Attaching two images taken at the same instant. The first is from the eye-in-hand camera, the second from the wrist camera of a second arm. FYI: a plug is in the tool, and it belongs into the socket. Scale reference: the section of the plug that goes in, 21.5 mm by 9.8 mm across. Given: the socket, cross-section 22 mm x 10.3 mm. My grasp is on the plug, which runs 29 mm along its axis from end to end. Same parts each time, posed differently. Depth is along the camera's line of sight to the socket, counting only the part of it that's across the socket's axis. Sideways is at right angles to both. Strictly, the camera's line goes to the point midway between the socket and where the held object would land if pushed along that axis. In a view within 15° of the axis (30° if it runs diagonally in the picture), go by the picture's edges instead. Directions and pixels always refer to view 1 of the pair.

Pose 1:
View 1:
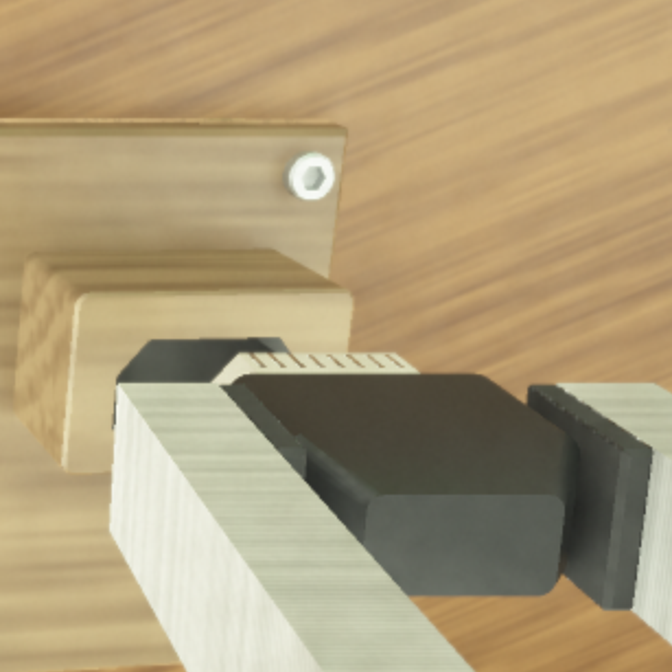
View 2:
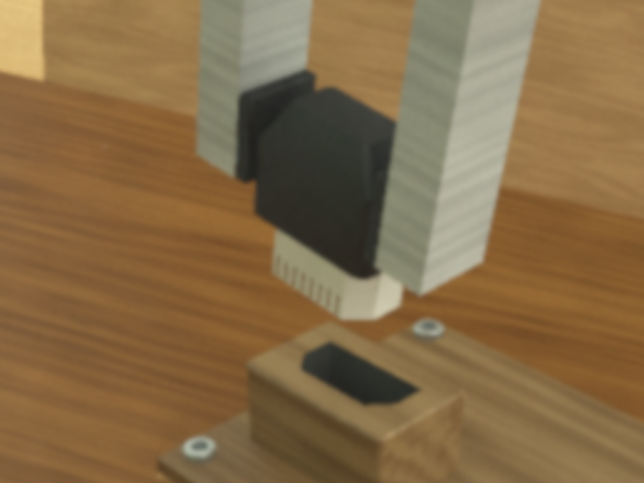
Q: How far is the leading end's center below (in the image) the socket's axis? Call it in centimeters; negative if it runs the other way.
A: -0.48
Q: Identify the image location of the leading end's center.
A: (312, 400)
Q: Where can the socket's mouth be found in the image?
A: (210, 382)
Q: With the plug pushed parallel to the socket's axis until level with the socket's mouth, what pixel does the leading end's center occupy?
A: (217, 333)
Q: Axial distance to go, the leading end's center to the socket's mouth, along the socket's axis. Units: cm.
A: 1.90 cm

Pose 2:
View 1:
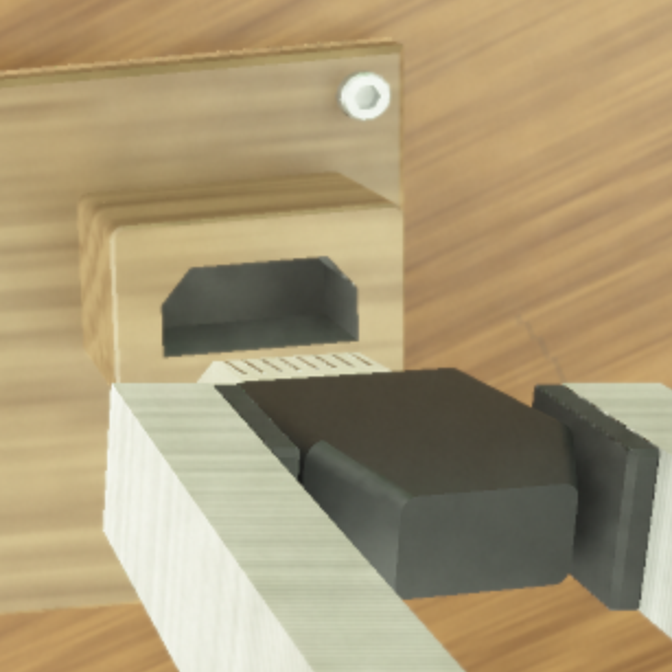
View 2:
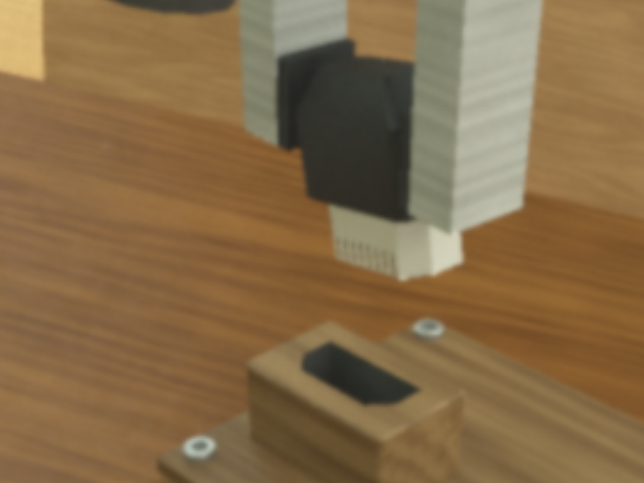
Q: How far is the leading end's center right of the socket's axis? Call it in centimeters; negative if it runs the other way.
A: -0.62
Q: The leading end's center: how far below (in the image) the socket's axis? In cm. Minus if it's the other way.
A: 0.21
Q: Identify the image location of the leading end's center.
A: (281, 404)
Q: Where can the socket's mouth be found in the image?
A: (259, 305)
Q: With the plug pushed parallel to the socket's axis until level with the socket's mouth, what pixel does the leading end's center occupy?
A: (203, 323)
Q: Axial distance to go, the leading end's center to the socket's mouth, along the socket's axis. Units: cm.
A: 2.33 cm

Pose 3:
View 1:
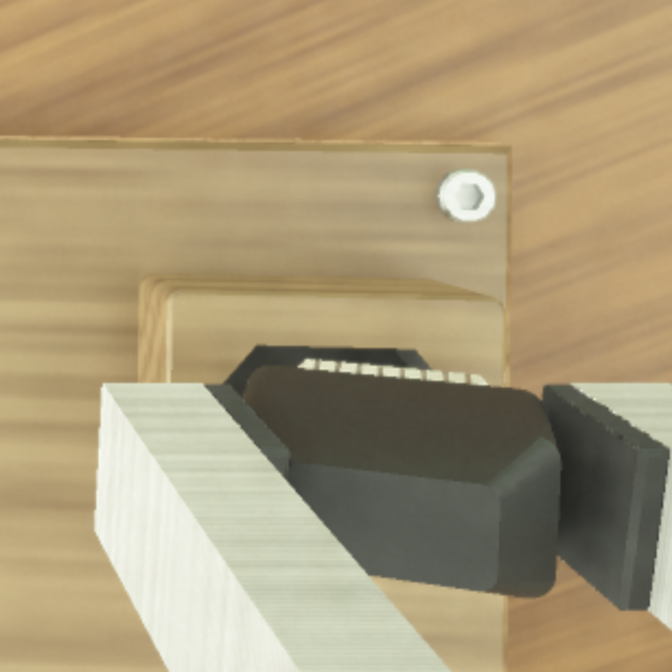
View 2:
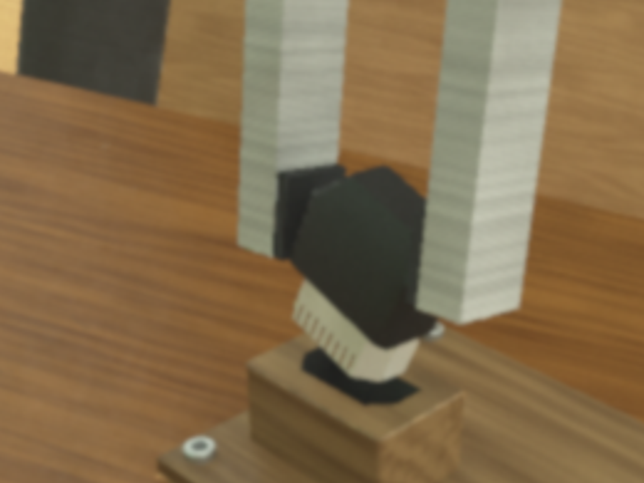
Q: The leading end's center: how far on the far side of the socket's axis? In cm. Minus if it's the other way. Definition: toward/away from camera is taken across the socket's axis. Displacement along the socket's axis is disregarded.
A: 0.32
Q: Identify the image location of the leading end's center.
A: (389, 416)
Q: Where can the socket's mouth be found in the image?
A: (334, 398)
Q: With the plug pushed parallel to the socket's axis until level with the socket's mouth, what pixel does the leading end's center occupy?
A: (370, 405)
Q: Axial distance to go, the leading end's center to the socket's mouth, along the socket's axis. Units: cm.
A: 0.53 cm

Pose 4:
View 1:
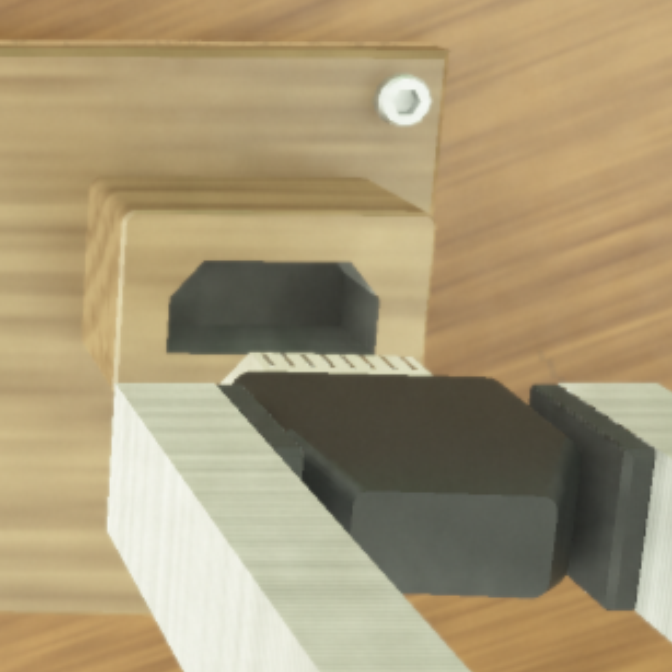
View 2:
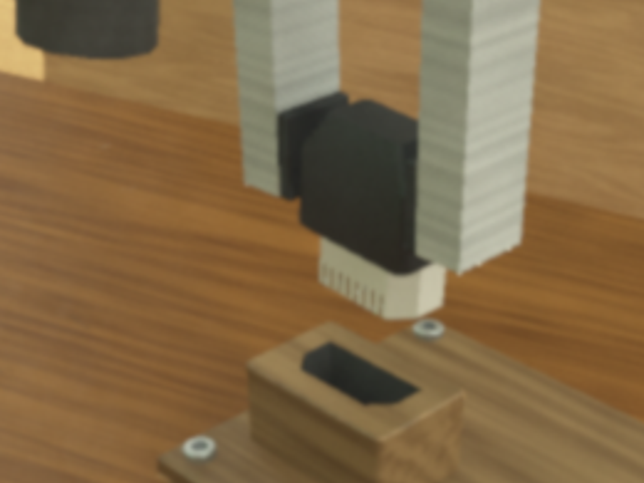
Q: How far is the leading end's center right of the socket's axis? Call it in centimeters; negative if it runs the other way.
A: 0.05
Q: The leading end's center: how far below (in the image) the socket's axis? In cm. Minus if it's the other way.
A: 0.47
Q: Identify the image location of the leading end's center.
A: (325, 401)
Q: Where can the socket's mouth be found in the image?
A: (273, 308)
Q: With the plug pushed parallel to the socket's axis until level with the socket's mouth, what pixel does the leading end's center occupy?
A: (275, 351)
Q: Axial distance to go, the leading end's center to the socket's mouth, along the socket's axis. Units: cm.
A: 1.40 cm

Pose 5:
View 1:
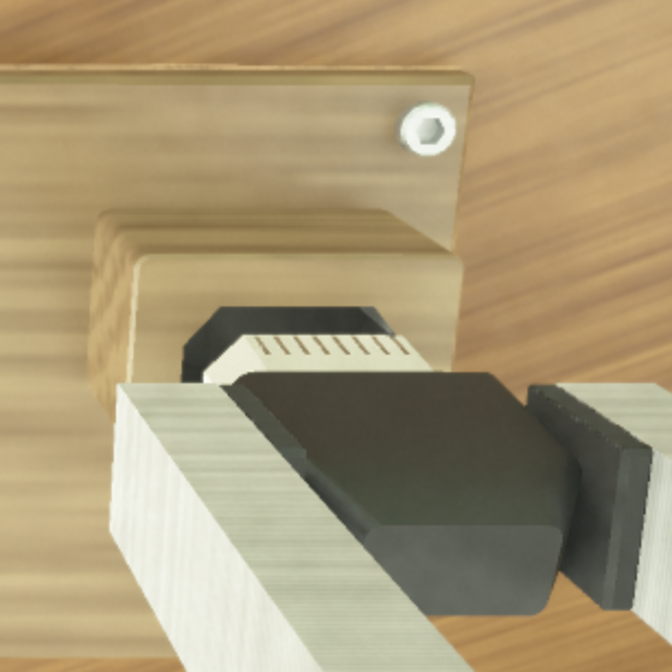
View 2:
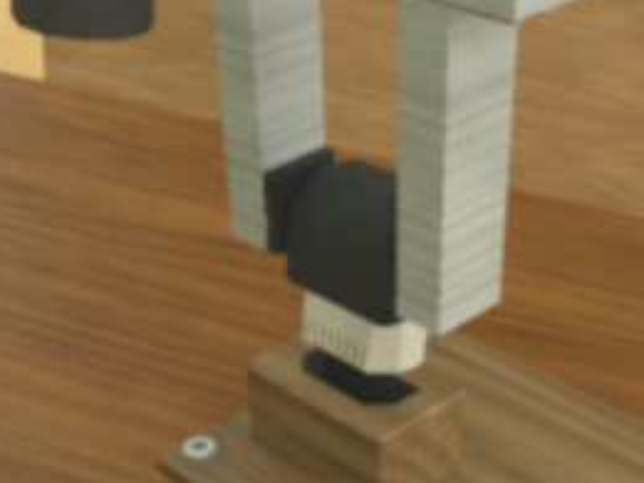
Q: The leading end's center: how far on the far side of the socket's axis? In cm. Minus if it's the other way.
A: 0.02
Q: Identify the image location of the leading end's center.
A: (314, 379)
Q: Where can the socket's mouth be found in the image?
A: (292, 355)
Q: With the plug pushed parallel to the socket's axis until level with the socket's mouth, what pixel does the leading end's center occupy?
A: (293, 357)
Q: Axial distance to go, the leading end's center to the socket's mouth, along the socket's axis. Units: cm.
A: 0.53 cm
